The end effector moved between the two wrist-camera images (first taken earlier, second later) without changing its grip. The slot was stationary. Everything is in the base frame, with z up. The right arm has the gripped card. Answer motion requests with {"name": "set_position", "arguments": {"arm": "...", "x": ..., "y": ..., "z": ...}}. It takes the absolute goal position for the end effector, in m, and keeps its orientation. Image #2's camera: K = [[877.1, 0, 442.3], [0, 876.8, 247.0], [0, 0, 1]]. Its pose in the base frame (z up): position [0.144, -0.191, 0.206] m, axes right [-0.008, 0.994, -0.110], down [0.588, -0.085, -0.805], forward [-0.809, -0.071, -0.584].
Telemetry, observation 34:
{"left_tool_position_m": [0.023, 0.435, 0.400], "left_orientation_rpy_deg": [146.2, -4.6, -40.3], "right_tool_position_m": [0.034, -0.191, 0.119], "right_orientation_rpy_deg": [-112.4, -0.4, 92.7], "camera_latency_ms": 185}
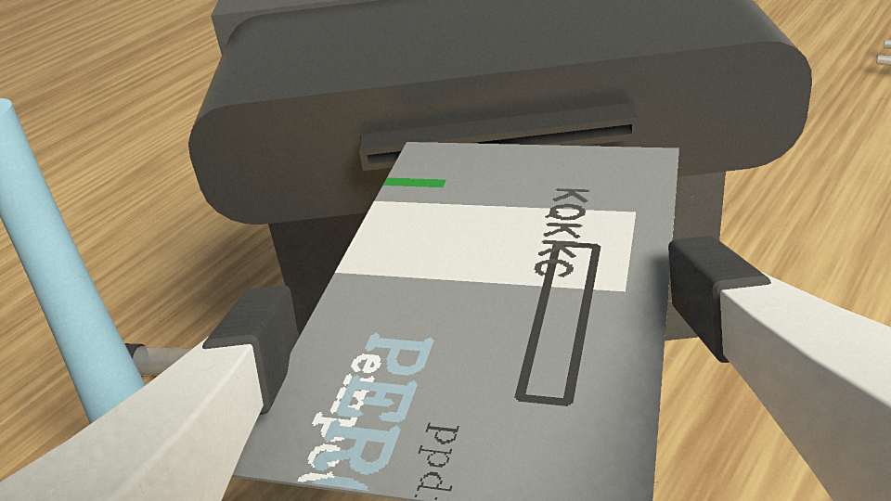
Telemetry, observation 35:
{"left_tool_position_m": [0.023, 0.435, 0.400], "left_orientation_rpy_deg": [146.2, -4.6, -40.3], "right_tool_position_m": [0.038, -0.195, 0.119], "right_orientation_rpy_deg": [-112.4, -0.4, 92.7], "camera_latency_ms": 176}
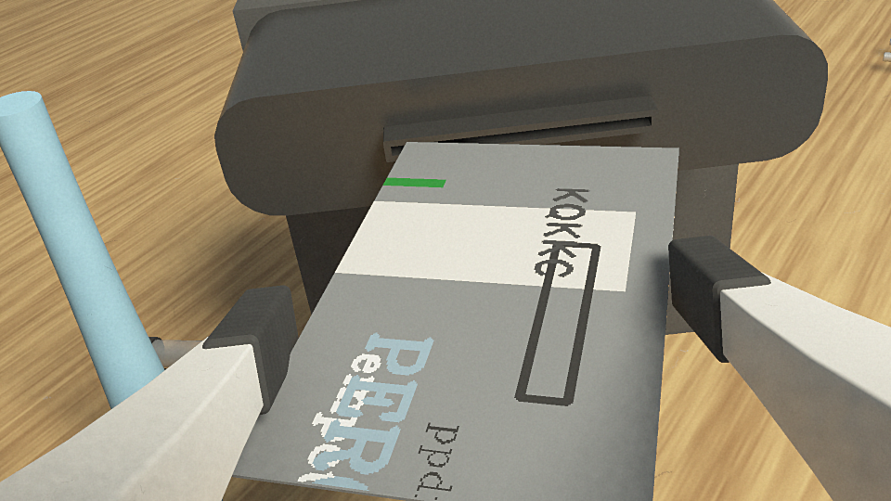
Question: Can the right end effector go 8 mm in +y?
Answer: {"name": "set_position", "arguments": {"arm": "right", "x": 0.038, "y": -0.187, "z": 0.119}}
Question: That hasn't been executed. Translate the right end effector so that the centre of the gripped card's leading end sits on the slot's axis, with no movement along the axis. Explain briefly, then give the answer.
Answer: Now at [0.038, -0.195, 0.119]
Move by [0.000, -0.002, -0.004]
x: 0.038 + 0.000 = 0.038
y: -0.195 - 0.002 = -0.197
z: 0.119 - 0.004 = 0.115
Final answer: {"name": "set_position", "arguments": {"arm": "right", "x": 0.038, "y": -0.197, "z": 0.115}}
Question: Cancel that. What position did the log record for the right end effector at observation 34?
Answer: [0.034, -0.191, 0.119]
